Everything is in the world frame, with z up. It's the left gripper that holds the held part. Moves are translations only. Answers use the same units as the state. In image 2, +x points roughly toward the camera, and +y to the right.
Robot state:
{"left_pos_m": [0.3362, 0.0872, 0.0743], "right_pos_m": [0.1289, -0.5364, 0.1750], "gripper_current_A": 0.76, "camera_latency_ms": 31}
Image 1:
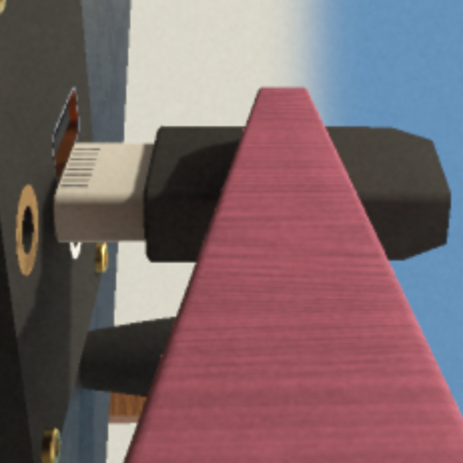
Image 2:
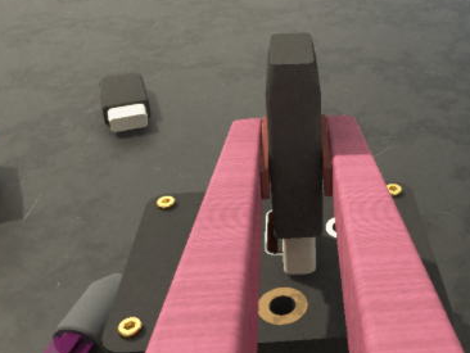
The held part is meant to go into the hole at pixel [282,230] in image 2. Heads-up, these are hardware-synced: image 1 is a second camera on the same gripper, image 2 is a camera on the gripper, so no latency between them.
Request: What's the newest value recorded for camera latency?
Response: 31 ms
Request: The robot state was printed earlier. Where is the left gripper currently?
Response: [0.3362, 0.0872, 0.0743]
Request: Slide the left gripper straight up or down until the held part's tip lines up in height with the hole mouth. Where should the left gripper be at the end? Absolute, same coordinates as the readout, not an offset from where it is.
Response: [0.3362, 0.0872, 0.0731]
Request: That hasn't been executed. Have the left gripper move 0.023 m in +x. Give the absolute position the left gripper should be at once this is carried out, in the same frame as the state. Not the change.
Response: [0.3592, 0.0872, 0.0743]
